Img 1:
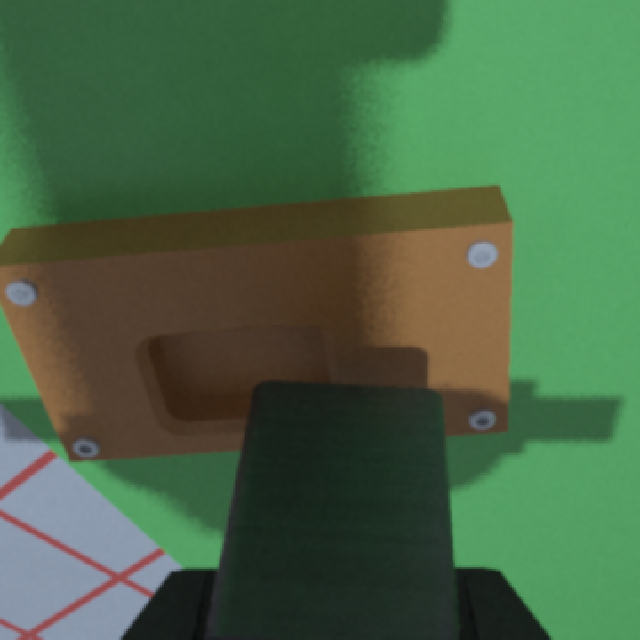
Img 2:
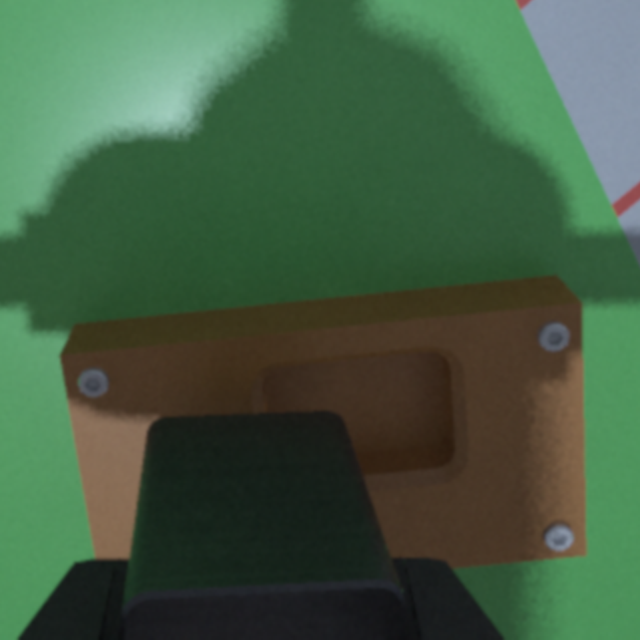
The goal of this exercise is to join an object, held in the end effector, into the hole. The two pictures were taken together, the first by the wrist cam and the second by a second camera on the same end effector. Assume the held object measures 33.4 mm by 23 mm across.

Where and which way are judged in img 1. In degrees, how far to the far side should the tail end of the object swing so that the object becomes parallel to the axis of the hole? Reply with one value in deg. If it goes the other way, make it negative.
-4
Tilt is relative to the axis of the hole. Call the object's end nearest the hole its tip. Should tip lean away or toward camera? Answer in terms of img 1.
away
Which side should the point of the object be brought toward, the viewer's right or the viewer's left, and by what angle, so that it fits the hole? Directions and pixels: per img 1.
The viewer's left, 3°
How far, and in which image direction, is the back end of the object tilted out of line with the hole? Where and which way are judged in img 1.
3° to the left
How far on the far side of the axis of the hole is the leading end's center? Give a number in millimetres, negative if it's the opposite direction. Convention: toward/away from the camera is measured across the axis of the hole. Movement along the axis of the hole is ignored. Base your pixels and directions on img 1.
-3.7
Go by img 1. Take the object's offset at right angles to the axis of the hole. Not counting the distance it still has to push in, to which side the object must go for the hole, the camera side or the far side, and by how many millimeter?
To the far side, 3.7 mm.
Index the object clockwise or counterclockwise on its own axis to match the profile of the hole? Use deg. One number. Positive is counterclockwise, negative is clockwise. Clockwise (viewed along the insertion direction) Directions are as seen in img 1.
+6
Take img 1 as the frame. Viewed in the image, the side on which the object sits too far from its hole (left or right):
Right
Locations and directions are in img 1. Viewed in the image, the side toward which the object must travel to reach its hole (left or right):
Left
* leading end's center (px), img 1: [347, 424]
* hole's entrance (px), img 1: [241, 382]
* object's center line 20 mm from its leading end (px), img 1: [340, 527]
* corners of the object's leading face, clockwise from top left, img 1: [255, 379], [441, 388], [432, 464], [262, 456]
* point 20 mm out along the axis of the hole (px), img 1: [228, 467]
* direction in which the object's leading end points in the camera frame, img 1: [0.06, -0.58, 0.81]
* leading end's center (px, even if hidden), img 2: [247, 475]
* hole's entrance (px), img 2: [361, 424]
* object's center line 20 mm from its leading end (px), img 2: [254, 552]
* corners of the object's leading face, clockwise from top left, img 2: [149, 418], [342, 411], [341, 530], [152, 539]
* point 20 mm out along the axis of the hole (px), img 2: [376, 495]
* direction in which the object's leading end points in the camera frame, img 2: [-0.07, -0.16, 0.98]
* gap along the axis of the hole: 12.1 mm
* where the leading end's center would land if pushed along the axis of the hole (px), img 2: [247, 434]
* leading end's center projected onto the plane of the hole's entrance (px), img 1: [346, 375]
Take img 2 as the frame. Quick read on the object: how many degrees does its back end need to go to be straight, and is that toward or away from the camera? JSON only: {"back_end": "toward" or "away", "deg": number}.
{"back_end": "away", "deg": 4}
